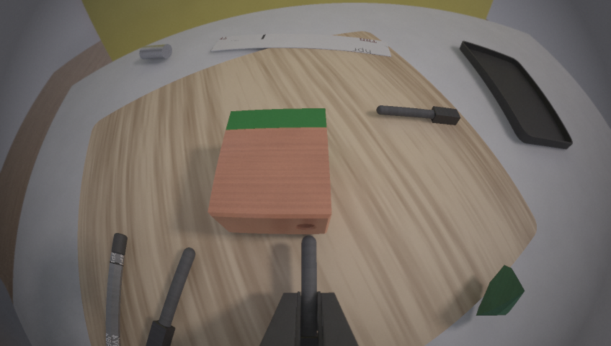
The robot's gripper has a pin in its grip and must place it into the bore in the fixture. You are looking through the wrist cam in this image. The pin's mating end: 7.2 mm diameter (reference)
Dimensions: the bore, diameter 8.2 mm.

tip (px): (308, 235)
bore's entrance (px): (305, 227)
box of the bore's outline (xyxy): [296, 224, 314, 229]
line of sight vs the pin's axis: 79°
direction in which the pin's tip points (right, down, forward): [0.00, -0.90, 0.44]
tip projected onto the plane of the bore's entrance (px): (308, 231)

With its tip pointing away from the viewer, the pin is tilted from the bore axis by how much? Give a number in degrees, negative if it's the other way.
-3

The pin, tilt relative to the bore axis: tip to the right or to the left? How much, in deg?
0°

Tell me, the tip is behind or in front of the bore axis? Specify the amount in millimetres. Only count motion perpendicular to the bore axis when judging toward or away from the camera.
6.6 mm behind

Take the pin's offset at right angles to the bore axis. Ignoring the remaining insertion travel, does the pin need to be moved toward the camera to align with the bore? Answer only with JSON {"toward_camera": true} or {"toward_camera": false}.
{"toward_camera": true}
